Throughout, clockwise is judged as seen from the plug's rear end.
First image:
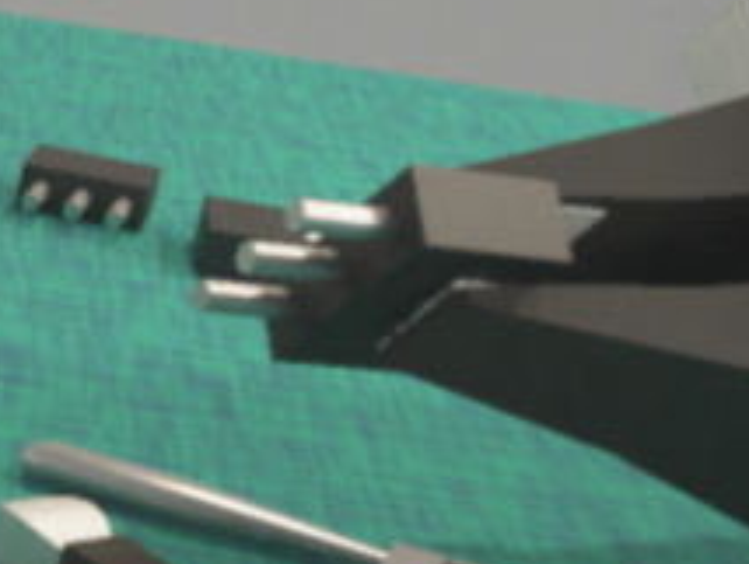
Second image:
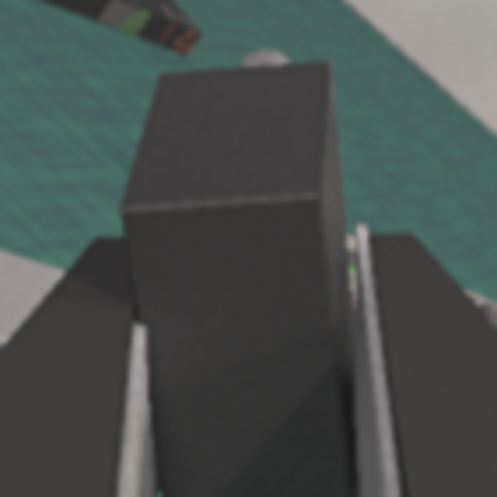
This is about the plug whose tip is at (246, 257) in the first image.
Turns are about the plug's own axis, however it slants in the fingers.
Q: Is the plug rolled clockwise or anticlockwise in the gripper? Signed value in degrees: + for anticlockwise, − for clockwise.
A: +5
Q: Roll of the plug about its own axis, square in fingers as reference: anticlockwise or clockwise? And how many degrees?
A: Anticlockwise, 5°
